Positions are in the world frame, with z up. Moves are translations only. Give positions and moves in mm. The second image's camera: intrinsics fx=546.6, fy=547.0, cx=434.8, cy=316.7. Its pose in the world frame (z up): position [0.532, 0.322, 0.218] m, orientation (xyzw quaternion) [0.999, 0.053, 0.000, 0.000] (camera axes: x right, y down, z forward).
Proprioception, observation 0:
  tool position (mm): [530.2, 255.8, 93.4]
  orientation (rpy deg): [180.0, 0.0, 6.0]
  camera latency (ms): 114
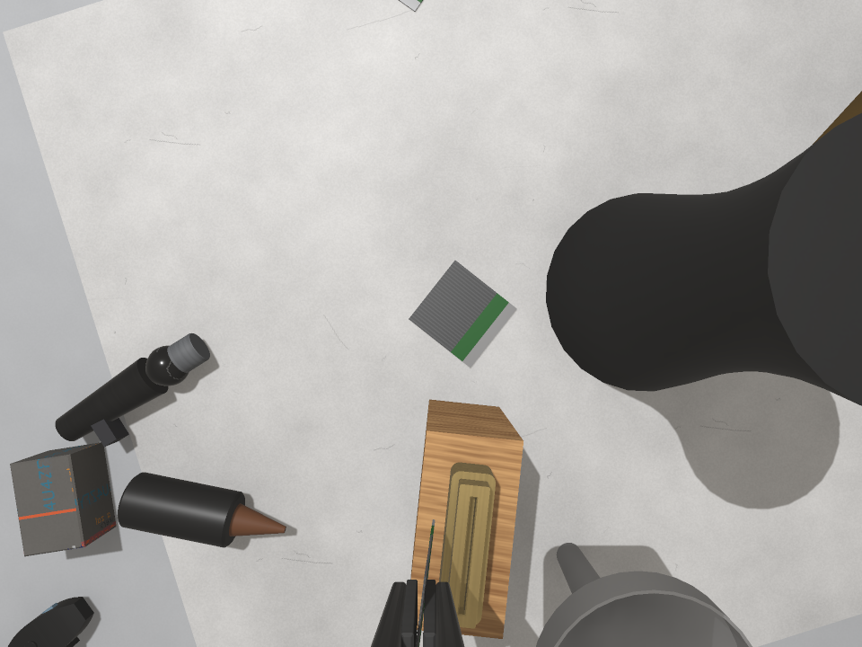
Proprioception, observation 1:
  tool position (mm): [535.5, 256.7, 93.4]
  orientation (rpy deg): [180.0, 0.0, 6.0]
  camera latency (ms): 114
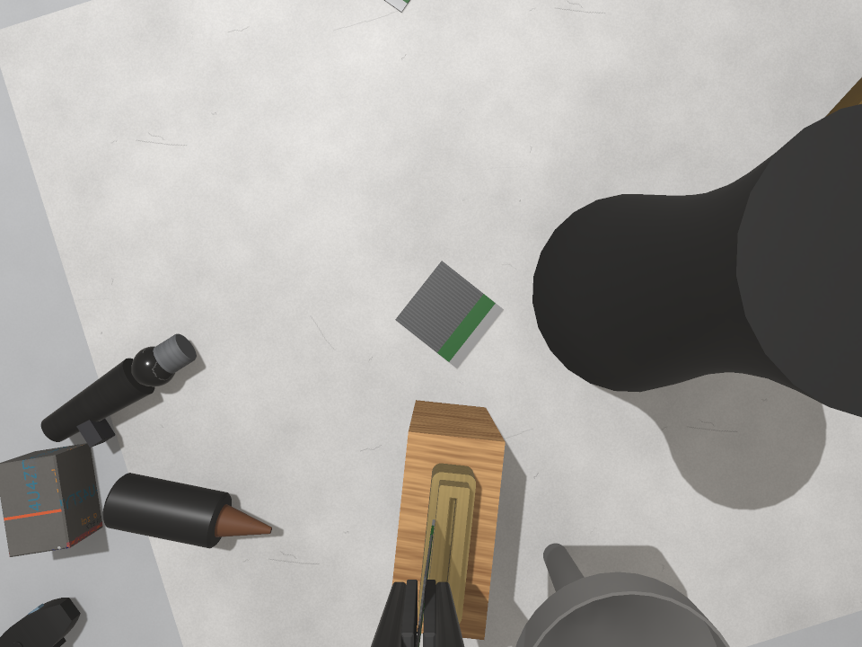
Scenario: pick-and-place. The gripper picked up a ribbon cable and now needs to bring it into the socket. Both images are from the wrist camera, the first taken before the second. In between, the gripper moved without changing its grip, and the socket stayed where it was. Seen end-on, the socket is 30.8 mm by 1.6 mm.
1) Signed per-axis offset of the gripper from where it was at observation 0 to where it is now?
[5.3, 0.9, 0.0]
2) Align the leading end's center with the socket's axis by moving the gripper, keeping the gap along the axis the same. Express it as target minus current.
[4.9, 4.7, 0.0]
